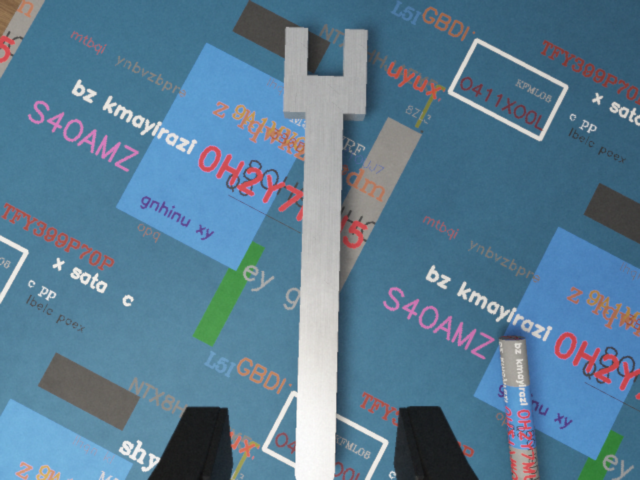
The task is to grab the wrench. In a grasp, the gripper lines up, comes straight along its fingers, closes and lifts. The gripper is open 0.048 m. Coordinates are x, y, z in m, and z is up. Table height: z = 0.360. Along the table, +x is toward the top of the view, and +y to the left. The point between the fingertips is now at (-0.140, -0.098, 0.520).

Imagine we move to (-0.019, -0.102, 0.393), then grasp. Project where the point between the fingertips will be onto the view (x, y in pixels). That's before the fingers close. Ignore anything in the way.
(321, 141)

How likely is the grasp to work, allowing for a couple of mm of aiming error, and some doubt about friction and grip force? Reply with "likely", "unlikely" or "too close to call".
unlikely

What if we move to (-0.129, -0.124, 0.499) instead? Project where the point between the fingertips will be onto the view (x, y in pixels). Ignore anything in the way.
(390, 376)

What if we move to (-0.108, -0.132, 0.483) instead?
(404, 311)

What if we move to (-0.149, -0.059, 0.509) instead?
(188, 451)

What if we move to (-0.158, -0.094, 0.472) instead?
(304, 431)

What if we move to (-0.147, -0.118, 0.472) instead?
(364, 403)

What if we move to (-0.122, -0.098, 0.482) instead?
(313, 346)
